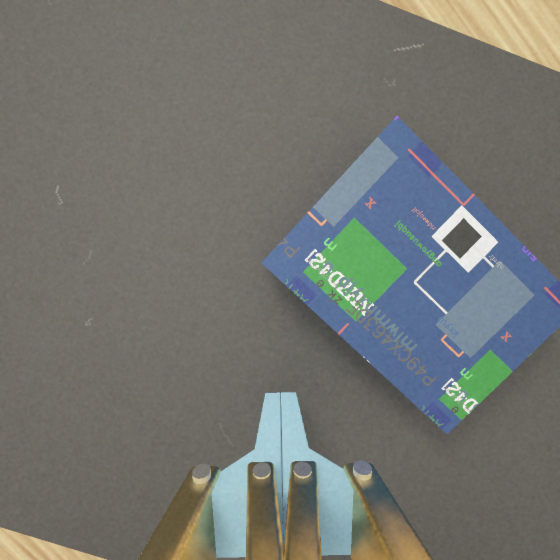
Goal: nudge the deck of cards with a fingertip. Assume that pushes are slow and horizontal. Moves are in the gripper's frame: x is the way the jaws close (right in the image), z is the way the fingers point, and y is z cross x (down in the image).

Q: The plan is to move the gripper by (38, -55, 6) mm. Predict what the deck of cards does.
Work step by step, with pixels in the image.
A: The push goes from (281, 415) to (380, 272).
In the image, it goes mostly up.
The center of mass is at (411, 281).
The push's line passes left of the center of mass.
Pushing up, left of the center of mass, turns it clockwise.
Answer: It slides, and turns clockwise by about 25° (seen from above).

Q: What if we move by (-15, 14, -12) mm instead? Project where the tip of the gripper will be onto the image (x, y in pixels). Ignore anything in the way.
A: (239, 472)
